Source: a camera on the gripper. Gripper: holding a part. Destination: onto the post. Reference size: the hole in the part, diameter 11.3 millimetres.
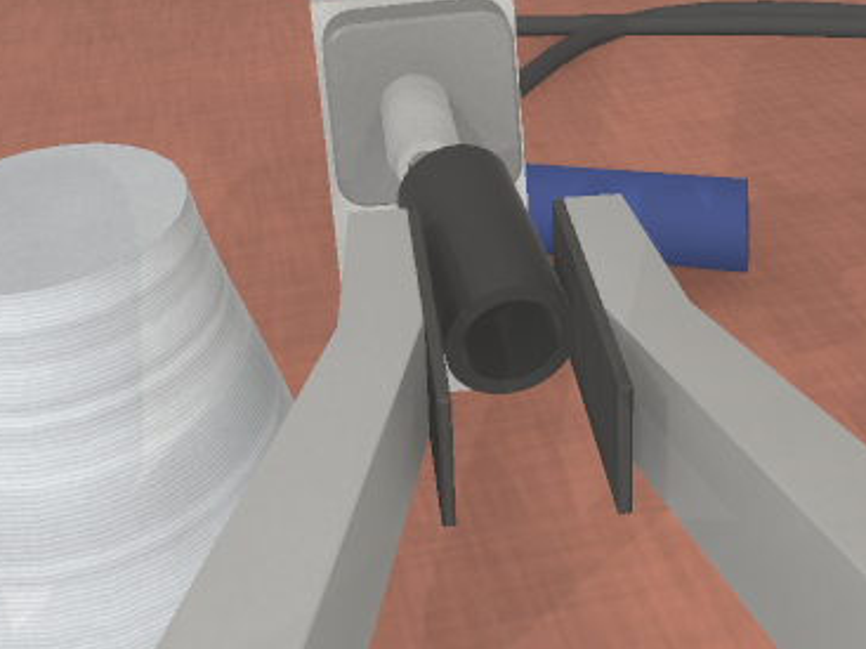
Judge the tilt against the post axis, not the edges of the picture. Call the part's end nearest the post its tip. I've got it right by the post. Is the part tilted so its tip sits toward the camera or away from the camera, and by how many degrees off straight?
Tip toward the camera, 9.6°
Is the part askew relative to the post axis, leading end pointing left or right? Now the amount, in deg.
left, 5.3 degrees
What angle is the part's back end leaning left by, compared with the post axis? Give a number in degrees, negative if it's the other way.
-5.3
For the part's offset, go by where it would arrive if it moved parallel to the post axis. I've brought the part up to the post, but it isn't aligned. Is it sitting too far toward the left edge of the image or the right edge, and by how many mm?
The right edge, 2.9 mm
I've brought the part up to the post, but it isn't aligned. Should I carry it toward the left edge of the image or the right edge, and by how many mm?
The left edge, 2.9 mm
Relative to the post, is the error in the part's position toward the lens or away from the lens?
Toward the lens
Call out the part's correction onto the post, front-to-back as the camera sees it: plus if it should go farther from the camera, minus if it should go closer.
+3.9 mm
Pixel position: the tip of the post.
(427, 167)
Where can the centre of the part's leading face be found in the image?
(454, 192)
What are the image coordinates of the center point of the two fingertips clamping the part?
(486, 257)
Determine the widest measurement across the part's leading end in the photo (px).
116 px
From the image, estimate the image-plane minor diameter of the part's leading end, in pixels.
93 px
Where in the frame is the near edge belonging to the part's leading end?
(444, 145)
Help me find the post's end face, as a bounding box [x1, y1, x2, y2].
[397, 140, 456, 194]
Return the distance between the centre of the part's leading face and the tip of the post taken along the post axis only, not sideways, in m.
0.0151 m
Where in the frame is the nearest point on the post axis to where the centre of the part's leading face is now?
(438, 222)
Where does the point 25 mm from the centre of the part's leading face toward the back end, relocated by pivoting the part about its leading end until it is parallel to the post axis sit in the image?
(480, 304)
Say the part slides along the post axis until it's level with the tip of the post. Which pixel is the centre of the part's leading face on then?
(441, 139)
